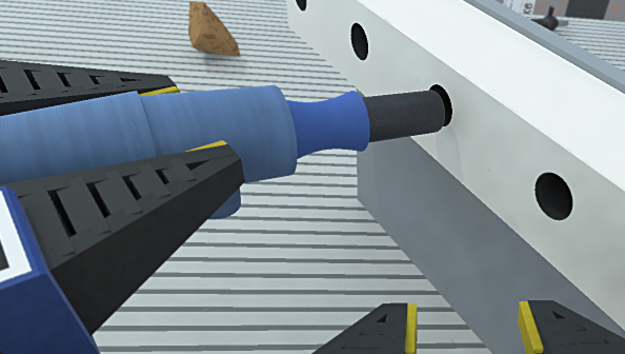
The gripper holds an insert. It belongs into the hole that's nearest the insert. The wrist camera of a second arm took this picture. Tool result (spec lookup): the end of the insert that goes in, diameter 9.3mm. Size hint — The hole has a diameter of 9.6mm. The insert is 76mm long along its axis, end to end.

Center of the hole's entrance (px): (439, 105)
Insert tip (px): (434, 111)
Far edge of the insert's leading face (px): (424, 114)
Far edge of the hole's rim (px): (428, 108)
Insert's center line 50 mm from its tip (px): (194, 142)
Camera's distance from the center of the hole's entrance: 11.9 cm
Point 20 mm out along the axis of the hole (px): (362, 126)
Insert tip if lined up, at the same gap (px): (429, 108)
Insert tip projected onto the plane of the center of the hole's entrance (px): (444, 108)

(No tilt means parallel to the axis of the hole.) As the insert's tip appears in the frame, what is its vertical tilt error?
Tip tilted down

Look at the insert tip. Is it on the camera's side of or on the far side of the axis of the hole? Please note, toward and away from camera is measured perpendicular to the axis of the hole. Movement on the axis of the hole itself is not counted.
Camera's side

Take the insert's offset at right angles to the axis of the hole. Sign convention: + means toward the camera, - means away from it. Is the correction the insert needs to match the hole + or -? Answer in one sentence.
The correction is -.
